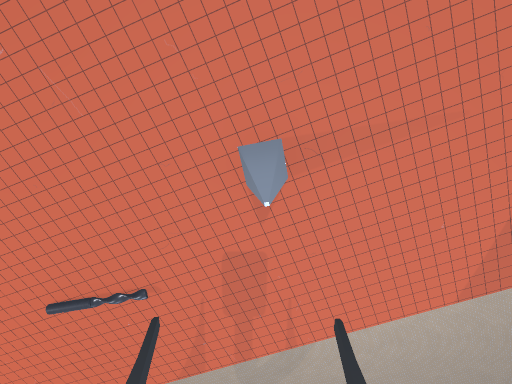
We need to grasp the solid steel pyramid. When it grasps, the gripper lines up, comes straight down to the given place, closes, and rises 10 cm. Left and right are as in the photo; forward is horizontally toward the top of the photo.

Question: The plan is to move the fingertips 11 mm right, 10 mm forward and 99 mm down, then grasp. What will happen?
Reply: It's held firmly, and lifts cleanly.

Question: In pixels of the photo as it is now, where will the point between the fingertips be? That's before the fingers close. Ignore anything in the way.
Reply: (265, 180)
